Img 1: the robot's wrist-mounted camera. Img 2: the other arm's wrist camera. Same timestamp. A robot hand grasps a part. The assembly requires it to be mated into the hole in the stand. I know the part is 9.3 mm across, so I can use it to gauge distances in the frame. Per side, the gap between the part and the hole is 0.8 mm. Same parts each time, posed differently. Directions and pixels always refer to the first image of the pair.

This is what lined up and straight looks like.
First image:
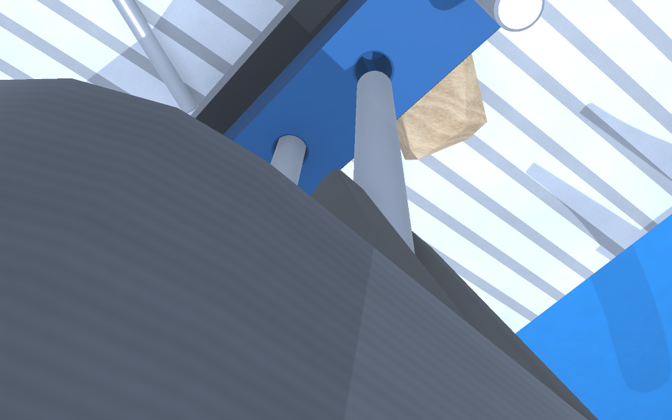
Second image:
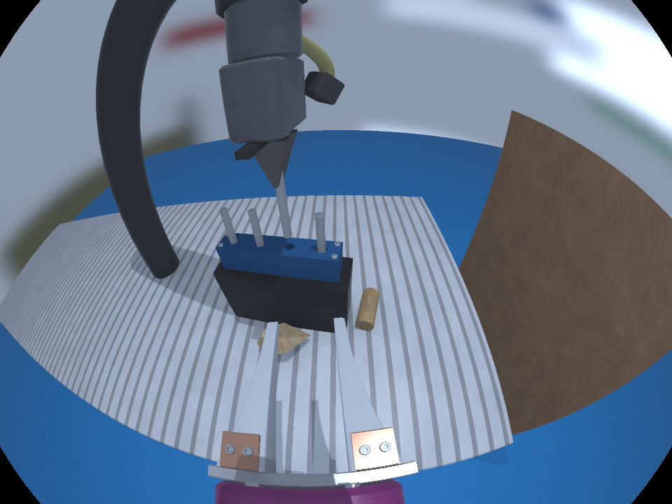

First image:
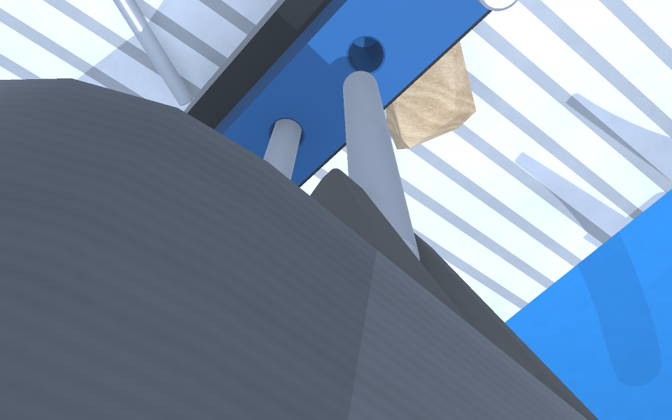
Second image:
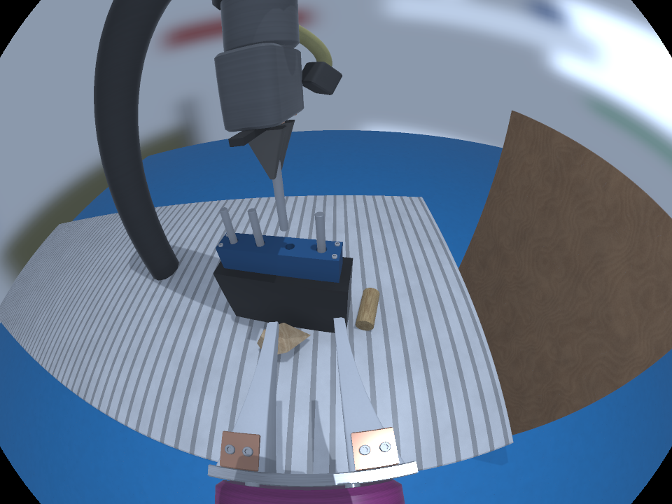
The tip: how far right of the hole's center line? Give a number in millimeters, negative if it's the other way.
-2.0
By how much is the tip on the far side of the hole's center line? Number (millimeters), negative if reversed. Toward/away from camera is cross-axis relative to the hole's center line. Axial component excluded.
1.8
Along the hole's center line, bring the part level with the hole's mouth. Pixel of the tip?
[359, 62]

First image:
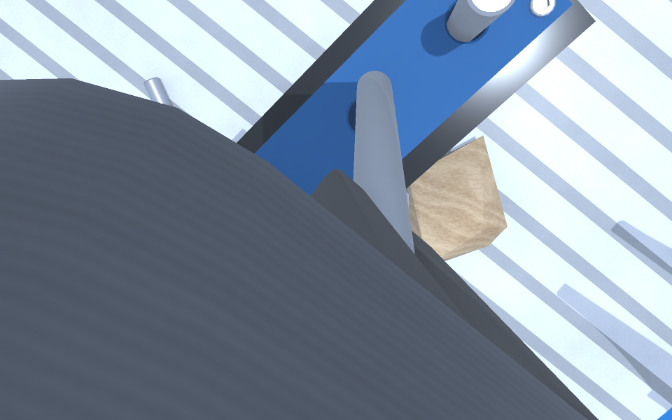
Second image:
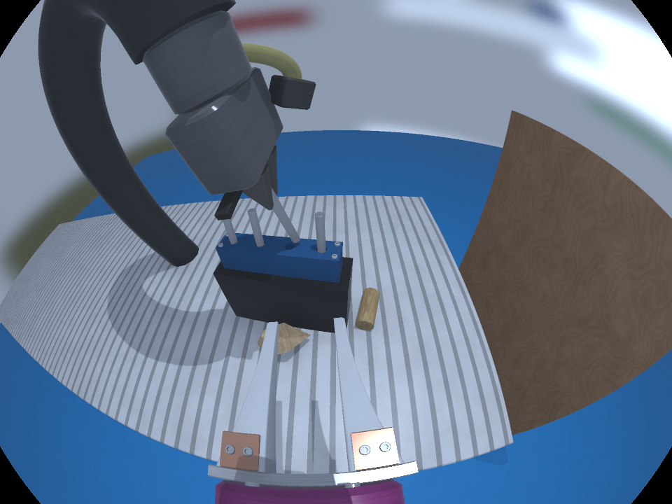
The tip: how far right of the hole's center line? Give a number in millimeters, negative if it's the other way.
2.5
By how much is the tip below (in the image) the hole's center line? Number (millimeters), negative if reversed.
-8.2
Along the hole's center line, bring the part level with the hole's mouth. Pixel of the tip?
[376, 87]

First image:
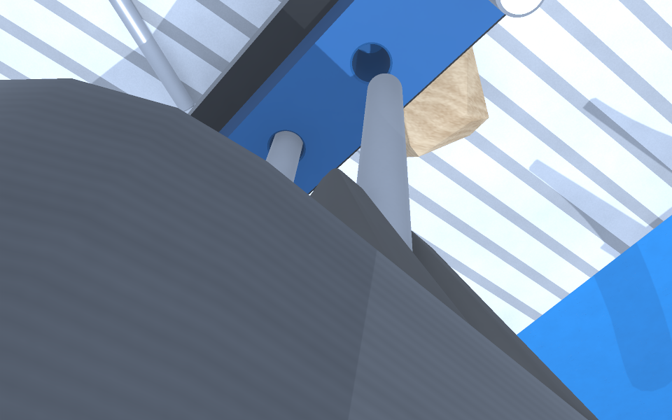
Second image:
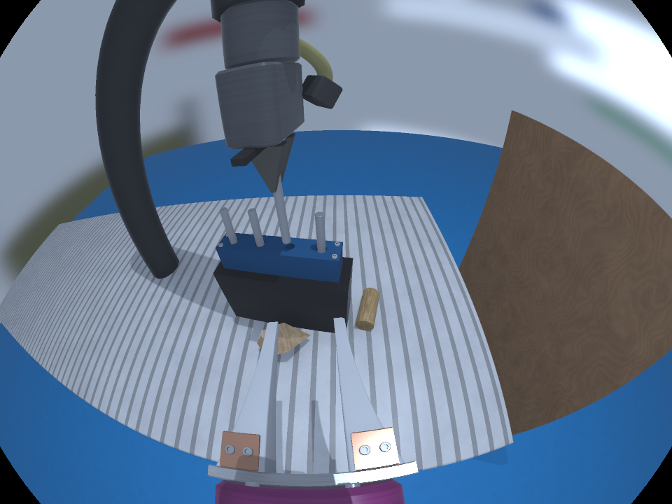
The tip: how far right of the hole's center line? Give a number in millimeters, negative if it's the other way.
3.2
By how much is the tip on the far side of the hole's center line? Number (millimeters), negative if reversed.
4.1
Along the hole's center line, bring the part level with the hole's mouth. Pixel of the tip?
[383, 77]

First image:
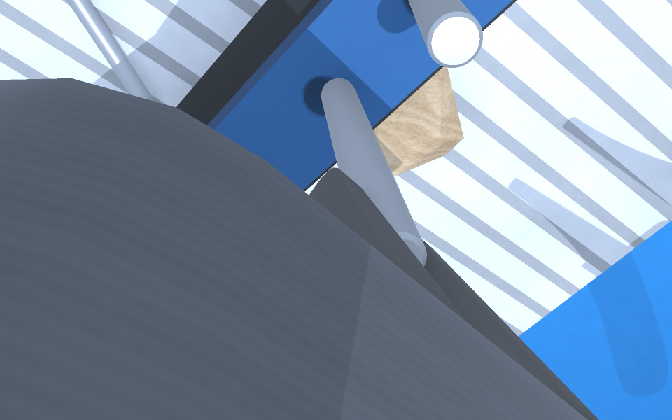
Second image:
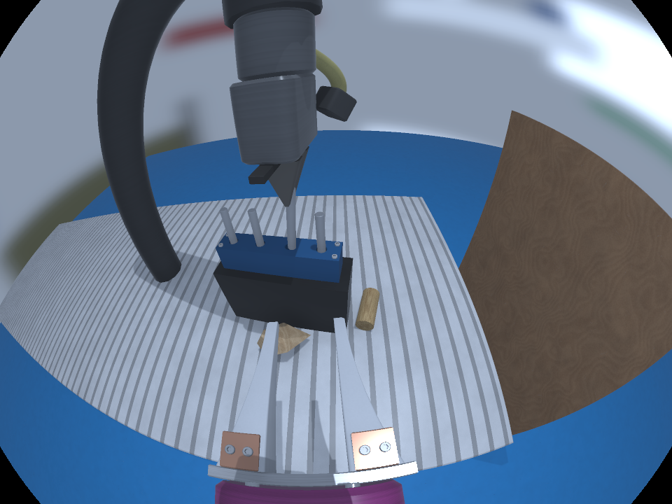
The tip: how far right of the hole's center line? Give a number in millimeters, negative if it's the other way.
3.9
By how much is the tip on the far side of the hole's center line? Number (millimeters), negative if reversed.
-1.7
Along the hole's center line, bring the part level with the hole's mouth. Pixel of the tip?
[338, 93]

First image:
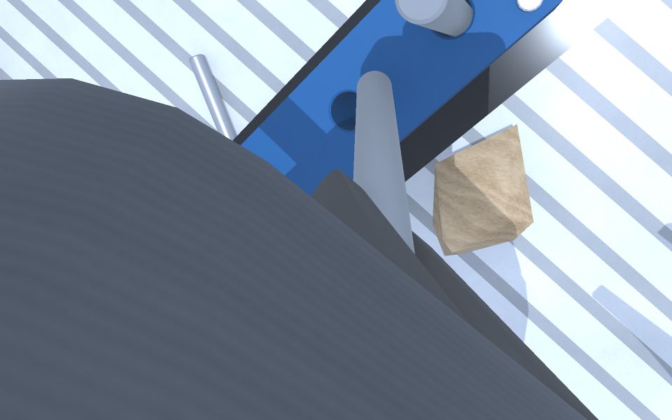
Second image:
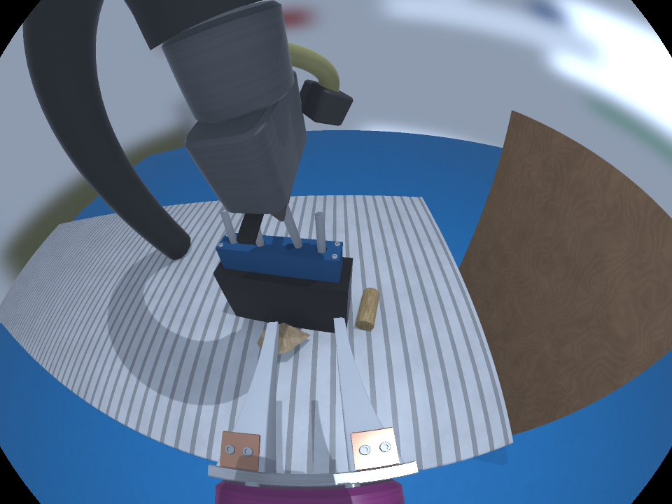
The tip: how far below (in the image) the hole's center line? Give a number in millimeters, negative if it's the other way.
-4.3
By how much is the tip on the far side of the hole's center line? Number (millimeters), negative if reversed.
-10.0
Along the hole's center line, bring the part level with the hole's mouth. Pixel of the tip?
[377, 86]
